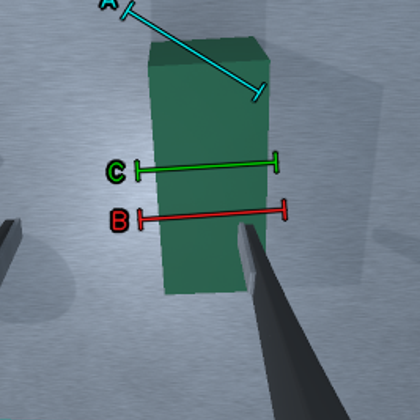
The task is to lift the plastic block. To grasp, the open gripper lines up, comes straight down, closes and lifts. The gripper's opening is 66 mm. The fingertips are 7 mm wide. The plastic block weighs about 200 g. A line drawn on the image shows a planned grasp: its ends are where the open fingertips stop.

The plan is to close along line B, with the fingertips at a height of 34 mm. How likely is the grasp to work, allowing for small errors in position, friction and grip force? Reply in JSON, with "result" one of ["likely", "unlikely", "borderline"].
{"result": "likely"}
